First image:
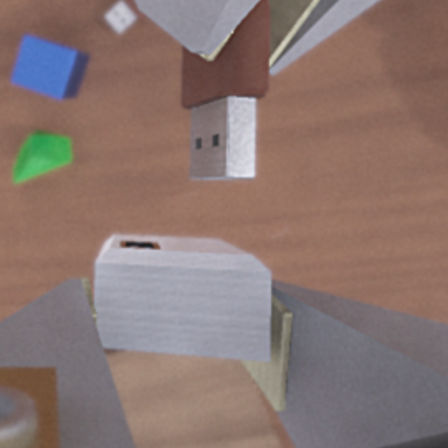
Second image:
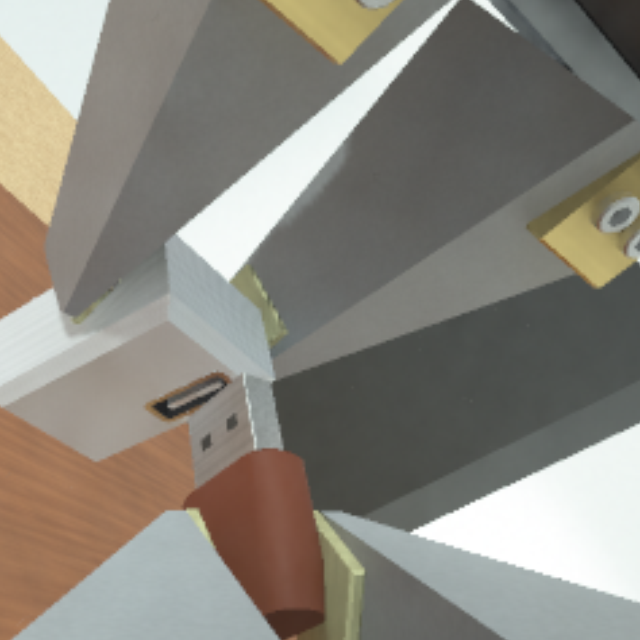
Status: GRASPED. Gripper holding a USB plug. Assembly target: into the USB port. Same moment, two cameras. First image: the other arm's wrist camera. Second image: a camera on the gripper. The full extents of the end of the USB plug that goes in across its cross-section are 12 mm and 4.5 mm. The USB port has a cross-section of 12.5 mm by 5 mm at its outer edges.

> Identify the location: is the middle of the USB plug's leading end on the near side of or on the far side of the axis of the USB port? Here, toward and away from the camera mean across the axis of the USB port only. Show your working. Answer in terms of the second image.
The second image: tip at (227, 399), USB port at (192, 397)
The first image: tip at (219, 179), USB port at (139, 244)
Let g be the gap along the axis, d the offset away from the second image's camera, and s the offset to the right in the second image
s ≈ 4.9 mm
In the second image it looks 0.7 mm out along the axis: 0.83 g + 0.56 d - 0.01 s = 0.7
In the first image it looks 12.0 mm across the axis (right is positive): -0.88 d - 0.48 s = 12.0
Solving: g = 11.9 mm, d = -16.3 mm
Answer: Near side

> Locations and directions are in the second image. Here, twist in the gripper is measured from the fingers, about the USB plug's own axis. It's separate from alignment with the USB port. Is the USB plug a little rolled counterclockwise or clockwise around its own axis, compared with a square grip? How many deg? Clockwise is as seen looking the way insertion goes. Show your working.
Across its tip, its midline runs from (213, 394) to (241, 404)
Square in the fingers, that would run from (210, 399) to (245, 399)
So it's rolled about 28° clockwise
Answer: Clockwise, 28°

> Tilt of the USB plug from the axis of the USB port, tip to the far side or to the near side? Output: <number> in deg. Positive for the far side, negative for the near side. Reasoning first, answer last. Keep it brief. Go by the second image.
Tip at (227, 399)
20 mm back along its center line: (249, 544)
If it were straight, that would be at (249, 544)
The difference has a component of 0.0 px to the near side
At about 3.67 px/mm, that's 0.0 / 3.67 = 0.0 mm
Its tail end leans asin(0.0 / 20) = 0° that way
Answer: 0

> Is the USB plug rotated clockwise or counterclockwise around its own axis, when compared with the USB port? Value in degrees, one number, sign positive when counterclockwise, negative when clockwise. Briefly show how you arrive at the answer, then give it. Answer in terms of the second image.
Across its tip, its midline runs from (213, 394) to (241, 404)
Matched to the USB port, that would run from (218, 392) to (237, 406)
So it's rolled about 20° counterclockwise
Answer: 20
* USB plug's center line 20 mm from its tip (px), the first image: (222, 52)
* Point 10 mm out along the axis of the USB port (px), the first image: (140, 189)
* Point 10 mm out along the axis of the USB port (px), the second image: (198, 454)
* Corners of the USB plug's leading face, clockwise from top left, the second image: (186, 417), (242, 370), (271, 380), (214, 426)
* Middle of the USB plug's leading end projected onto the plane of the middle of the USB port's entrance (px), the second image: (216, 328)
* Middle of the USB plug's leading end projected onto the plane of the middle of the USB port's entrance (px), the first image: (218, 256)
